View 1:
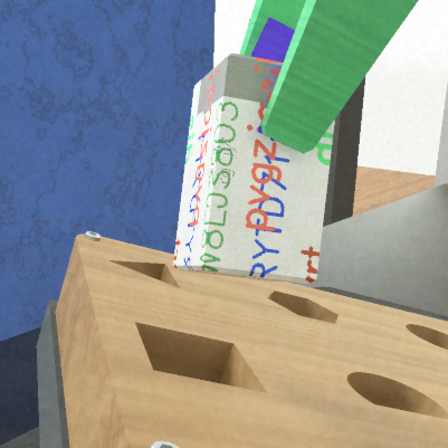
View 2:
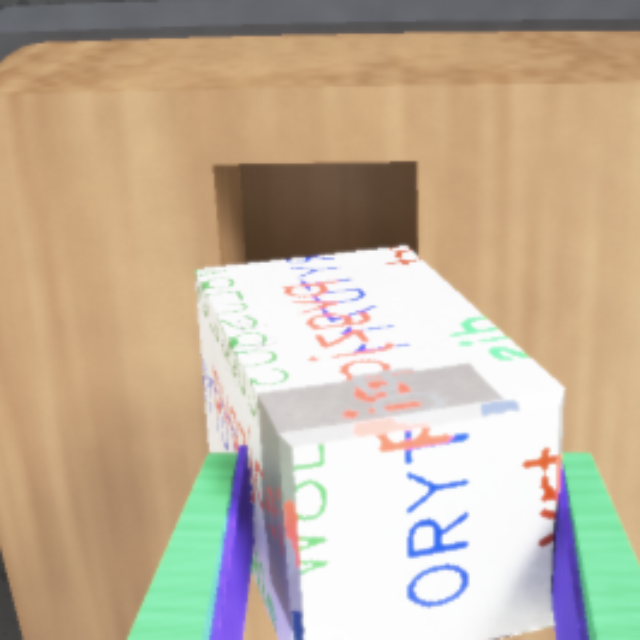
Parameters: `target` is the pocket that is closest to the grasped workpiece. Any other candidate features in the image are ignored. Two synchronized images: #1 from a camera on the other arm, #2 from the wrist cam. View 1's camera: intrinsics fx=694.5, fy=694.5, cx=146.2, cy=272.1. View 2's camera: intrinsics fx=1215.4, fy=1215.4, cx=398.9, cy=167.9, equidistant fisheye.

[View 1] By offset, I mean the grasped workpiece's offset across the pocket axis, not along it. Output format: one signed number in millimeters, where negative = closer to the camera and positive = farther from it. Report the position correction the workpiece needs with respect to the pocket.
-1
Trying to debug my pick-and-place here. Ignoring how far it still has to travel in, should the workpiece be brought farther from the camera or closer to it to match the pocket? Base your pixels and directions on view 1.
Closer
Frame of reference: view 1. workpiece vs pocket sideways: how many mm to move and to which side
3 mm, left
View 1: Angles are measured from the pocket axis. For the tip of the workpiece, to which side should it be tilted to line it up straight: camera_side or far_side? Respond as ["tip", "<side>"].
["tip", "far_side"]
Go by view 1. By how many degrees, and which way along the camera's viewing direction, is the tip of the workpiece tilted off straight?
15° toward the camera
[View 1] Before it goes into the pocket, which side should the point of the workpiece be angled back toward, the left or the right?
It should be angled back toward the left.
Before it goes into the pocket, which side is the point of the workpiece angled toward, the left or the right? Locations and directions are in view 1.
It's angled toward the right.
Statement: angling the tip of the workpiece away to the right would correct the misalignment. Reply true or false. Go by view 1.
false
